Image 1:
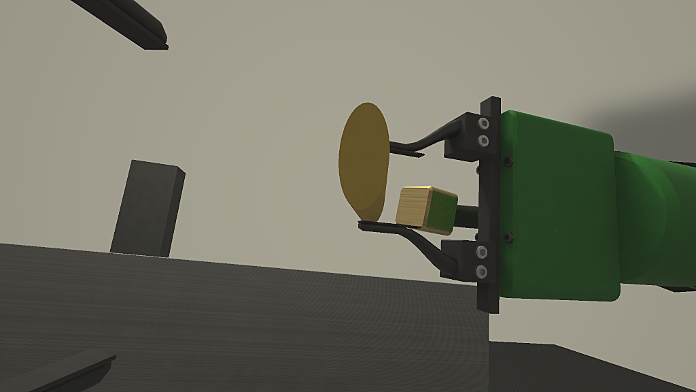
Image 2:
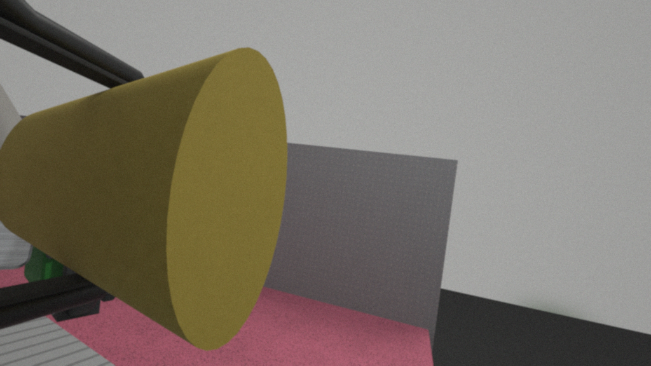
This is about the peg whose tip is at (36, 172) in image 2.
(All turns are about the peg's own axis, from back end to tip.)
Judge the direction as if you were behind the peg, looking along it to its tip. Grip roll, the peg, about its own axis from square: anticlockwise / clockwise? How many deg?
0°
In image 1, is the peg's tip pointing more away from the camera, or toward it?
Toward
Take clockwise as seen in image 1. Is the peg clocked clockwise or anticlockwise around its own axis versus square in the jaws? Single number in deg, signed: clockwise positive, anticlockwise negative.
0
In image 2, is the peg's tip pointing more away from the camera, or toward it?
Away
